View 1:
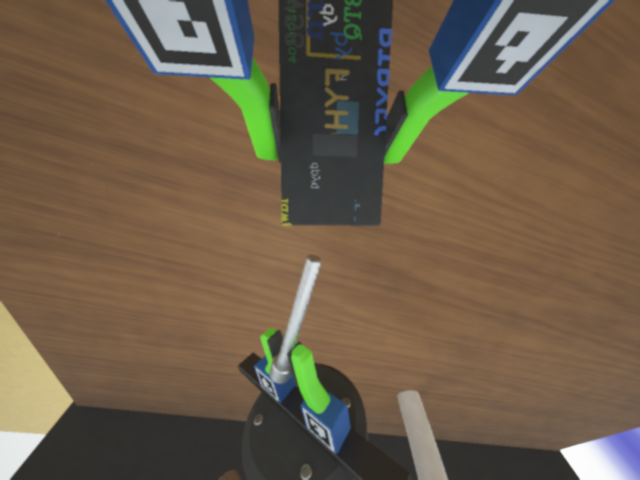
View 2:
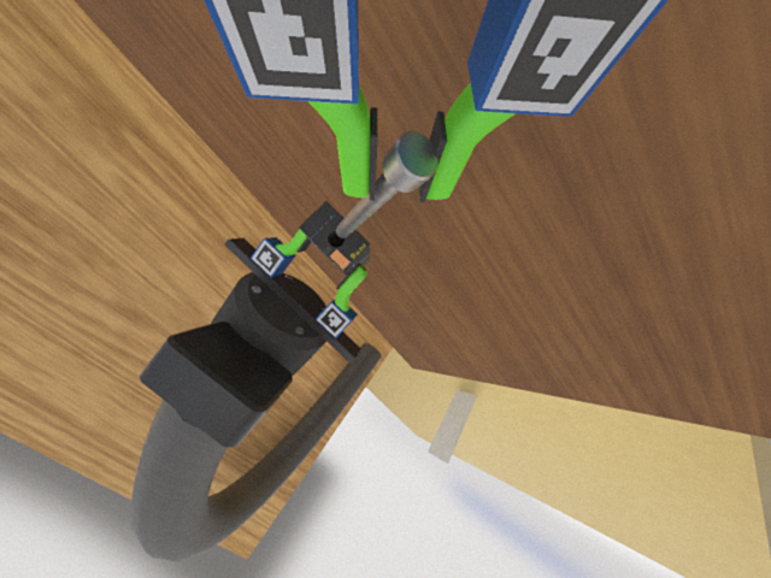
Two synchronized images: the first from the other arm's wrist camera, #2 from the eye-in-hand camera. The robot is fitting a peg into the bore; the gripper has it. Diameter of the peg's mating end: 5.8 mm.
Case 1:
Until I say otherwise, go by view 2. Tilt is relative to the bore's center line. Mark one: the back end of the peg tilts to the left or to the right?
right
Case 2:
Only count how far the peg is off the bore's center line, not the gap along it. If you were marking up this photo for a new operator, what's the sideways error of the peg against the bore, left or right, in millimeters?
Right, 4.1 mm
